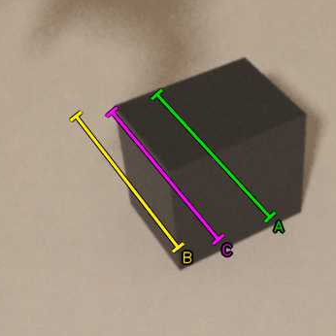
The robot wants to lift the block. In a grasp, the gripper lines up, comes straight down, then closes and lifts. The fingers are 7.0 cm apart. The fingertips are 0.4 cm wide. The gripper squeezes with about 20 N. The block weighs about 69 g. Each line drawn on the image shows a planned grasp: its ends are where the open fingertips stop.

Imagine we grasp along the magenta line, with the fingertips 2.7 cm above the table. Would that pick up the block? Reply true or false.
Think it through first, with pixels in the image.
Open fingertips: (111, 111) and (218, 239)
Way in: clear.
The fingers overlap it by 1.7 cm from their tips.
Width at the pads: 3.5 cm
Once gripped, the pads press on it head-on.
Weight: about 69 g
Center of mass: (212, 161), 1.8 cm horizontally from the middle of where it's gripped
The pads can hold that.
Answer: true
